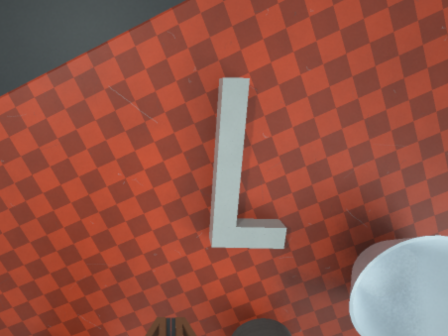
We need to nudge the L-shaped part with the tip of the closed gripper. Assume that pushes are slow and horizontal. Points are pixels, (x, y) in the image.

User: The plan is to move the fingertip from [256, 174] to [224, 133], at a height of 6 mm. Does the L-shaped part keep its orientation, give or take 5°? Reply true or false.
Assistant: false

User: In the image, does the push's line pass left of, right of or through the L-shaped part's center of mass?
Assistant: Right of it

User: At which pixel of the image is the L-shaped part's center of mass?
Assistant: [234, 183]

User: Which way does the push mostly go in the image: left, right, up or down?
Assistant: up
